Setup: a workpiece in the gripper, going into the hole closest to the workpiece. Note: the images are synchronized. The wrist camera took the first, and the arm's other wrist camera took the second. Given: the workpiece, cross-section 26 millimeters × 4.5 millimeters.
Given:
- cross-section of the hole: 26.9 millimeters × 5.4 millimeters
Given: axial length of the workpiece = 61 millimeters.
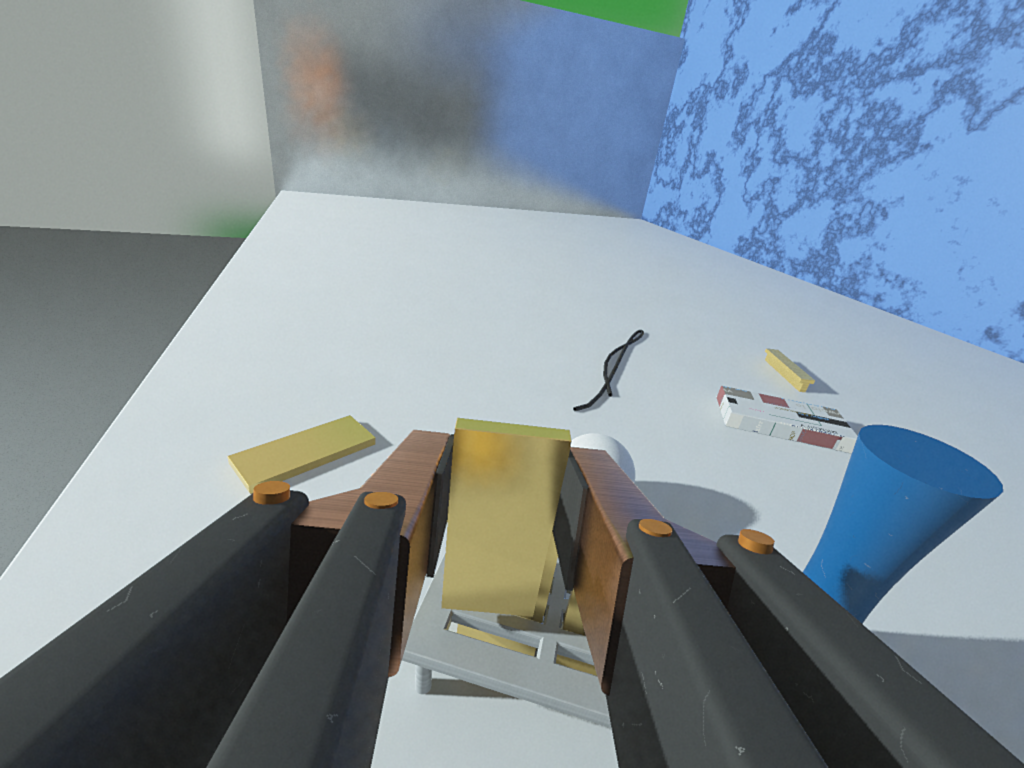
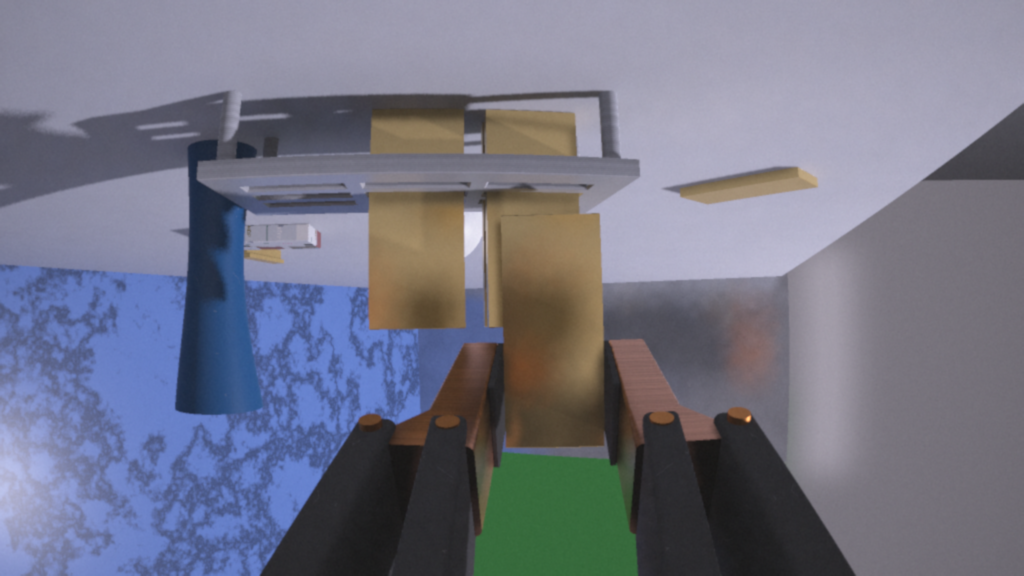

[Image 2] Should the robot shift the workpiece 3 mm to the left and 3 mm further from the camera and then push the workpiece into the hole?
Not yet. That move goes the wrong way. Turn the workpiece 13° clockwise, as seen from its back end. Shift the workpiece 3 mm to the left and 3 mm nearer to the camera. Then guide it straight in.
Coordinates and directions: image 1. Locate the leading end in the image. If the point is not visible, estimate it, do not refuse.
(487, 605)
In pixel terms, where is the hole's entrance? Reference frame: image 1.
(493, 633)
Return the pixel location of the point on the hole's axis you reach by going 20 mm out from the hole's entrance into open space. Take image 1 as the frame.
(501, 587)
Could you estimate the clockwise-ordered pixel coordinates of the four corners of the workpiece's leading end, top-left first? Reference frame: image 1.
(443, 594), (532, 603), (532, 617), (441, 608)
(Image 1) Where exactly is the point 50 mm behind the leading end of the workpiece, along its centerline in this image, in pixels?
(507, 469)
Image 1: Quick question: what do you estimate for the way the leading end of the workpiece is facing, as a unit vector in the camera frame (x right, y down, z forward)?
[-0.12, 0.87, 0.48]
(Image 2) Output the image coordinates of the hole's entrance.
(539, 186)
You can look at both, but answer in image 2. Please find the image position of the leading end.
(550, 215)
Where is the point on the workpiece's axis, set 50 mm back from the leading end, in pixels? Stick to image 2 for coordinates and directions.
(554, 404)
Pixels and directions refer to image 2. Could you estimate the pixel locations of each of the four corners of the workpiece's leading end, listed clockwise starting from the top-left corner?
(500, 215), (599, 212), (598, 215), (502, 218)
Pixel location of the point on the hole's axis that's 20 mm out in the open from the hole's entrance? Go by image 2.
(541, 261)
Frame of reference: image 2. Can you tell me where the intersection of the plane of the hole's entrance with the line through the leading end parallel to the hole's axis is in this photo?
(549, 188)
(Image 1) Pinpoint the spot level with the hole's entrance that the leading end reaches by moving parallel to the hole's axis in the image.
(485, 622)
